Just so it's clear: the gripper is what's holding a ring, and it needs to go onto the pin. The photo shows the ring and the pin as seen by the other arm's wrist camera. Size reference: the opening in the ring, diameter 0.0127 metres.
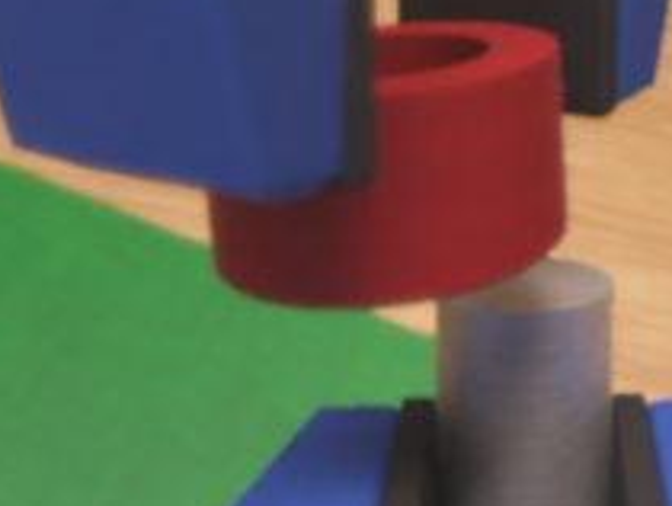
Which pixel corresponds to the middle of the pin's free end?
x=524, y=282

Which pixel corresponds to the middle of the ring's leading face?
x=395, y=238

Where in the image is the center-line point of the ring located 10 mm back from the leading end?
x=382, y=72

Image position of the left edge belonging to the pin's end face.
x=434, y=285

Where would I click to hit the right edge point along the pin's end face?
x=613, y=279

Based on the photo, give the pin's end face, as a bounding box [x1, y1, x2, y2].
[434, 255, 613, 313]

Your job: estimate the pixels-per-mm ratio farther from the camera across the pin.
5.0

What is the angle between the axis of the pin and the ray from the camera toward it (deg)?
72

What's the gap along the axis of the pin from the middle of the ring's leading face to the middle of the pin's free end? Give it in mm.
5 mm

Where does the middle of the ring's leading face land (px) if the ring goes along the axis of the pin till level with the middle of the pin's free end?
x=396, y=319

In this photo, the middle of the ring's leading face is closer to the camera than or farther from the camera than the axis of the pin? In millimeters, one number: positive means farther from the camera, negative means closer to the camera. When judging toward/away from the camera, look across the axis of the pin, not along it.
-6

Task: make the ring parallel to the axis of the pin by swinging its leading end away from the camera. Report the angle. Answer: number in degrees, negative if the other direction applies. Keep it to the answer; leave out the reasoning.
-4

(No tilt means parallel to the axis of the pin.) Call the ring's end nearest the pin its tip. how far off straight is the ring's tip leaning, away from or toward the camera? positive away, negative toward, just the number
+4°

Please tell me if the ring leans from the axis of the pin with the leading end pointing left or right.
right

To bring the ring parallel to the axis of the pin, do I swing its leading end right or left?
left

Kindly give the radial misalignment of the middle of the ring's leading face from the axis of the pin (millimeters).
10
